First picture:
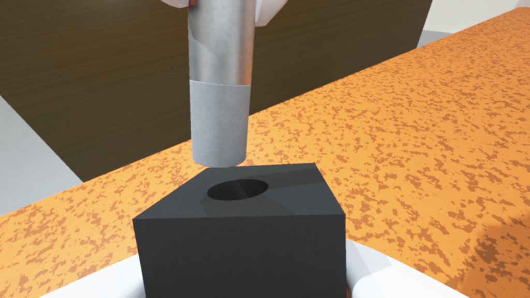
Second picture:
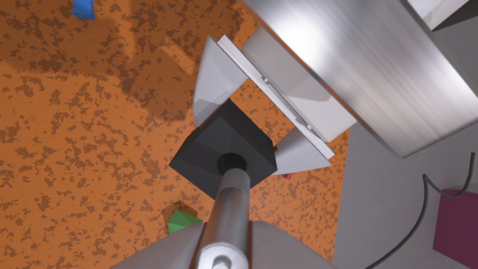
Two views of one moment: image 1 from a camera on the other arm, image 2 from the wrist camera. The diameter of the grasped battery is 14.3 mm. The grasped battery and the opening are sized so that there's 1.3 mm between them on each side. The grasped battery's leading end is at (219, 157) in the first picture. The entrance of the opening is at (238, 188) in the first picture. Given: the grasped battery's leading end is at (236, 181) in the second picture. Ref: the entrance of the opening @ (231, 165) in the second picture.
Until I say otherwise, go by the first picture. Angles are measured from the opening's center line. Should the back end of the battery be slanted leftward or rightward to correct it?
It should be slanted leftward.
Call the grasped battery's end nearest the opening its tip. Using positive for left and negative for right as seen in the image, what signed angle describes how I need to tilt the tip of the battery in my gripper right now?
-7.0°
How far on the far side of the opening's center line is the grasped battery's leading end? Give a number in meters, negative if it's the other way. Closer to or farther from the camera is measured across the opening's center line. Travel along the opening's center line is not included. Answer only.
0.0011
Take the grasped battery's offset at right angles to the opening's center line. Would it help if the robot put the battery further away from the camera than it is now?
No
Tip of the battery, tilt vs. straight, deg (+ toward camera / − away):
-13.0°
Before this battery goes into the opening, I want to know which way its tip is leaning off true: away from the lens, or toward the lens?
Away from the lens
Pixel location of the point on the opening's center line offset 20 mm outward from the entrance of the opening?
(231, 115)
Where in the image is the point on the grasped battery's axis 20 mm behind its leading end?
(221, 80)
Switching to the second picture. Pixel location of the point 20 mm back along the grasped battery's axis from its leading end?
(232, 202)
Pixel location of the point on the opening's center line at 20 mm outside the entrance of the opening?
(227, 191)
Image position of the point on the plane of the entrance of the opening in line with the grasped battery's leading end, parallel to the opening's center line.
(237, 170)
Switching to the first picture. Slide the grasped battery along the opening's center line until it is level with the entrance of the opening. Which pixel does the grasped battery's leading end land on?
(223, 189)
